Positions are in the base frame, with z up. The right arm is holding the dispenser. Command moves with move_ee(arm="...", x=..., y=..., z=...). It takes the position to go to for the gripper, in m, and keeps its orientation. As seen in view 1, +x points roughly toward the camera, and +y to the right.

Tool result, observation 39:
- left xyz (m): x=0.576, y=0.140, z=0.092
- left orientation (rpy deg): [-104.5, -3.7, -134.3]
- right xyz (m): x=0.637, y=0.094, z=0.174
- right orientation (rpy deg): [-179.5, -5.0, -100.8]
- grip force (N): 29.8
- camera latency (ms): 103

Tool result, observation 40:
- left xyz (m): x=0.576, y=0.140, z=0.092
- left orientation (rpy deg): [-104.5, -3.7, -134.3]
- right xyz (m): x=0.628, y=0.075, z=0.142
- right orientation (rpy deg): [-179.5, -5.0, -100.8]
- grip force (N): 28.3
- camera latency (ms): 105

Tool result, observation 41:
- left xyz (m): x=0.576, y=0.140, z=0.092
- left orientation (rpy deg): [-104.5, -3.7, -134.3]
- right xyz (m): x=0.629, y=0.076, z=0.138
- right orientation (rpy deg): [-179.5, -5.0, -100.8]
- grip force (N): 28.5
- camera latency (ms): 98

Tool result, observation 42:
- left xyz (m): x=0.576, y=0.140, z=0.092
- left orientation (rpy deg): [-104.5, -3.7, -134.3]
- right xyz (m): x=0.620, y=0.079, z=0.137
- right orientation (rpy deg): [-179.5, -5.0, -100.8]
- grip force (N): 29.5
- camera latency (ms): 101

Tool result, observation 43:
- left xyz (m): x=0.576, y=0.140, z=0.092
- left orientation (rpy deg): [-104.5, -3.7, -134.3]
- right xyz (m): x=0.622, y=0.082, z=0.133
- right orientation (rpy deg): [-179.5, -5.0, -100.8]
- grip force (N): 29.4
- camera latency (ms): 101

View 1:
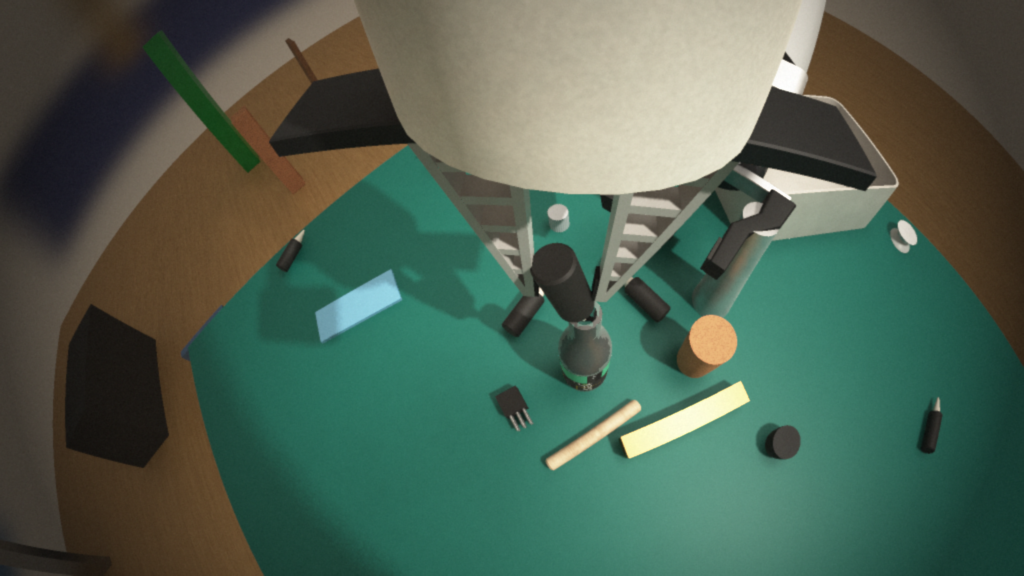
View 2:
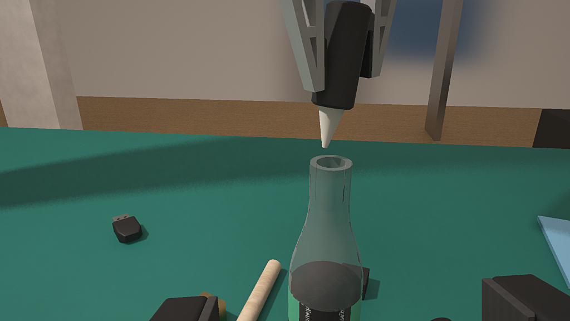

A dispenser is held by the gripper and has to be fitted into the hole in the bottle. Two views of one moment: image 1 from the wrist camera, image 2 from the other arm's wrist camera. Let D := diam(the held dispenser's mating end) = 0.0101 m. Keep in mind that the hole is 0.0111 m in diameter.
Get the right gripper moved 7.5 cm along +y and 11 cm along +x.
move_ee(arm="right", x=0.732, y=0.157, z=0.133)
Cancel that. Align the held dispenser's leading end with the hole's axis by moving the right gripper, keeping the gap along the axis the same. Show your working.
Now at x=0.622, y=0.082, z=0.133
Move by x=-0.004, y=0.001, z=0.000
x: 0.622 - 0.004 = 0.618
y: 0.082 + 0.001 = 0.083
z: 0.133 + 0.000 = 0.133
Answer: move_ee(arm="right", x=0.618, y=0.083, z=0.133)
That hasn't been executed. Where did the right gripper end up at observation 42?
x=0.620, y=0.079, z=0.137
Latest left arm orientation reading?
[-104.5, -3.7, -134.3]
